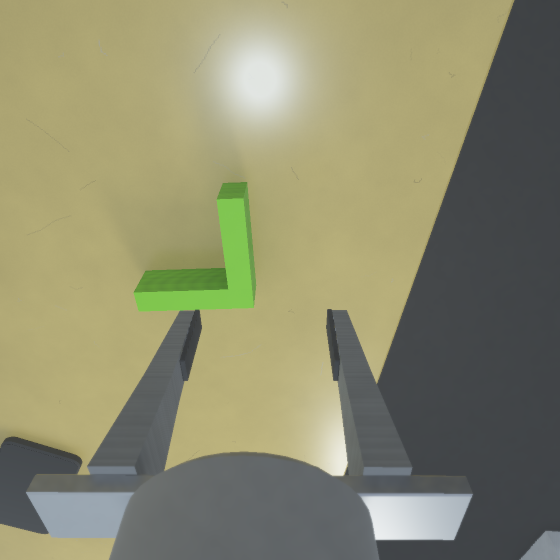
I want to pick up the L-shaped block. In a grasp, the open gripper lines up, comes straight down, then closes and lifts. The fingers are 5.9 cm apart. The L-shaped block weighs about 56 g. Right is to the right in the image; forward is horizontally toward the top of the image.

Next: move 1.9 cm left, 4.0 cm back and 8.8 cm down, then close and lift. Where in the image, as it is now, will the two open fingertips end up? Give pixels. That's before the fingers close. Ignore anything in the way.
(201, 287) and (285, 287)

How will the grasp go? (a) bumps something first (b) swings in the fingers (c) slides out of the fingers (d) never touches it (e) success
a
